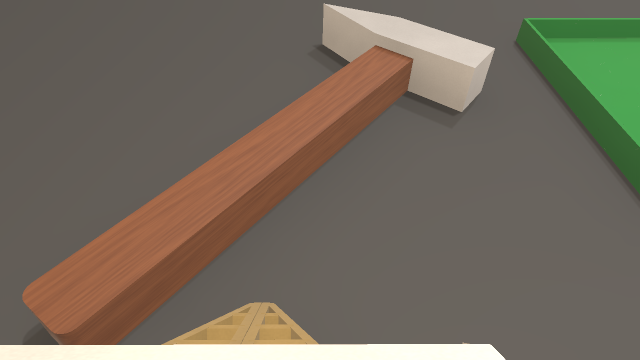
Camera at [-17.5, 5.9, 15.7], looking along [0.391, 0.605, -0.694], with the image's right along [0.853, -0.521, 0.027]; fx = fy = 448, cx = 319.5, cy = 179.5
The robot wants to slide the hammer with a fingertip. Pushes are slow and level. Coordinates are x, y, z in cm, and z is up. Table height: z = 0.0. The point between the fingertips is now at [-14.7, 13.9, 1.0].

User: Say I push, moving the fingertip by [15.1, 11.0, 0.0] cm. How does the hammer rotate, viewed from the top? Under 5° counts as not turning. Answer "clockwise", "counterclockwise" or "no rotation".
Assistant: clockwise

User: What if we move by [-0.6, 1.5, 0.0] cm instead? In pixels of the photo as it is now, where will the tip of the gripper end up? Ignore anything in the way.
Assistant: [230, 287]

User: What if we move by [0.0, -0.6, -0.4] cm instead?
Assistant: [270, 332]

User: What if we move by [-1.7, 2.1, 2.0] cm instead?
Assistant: [187, 257]
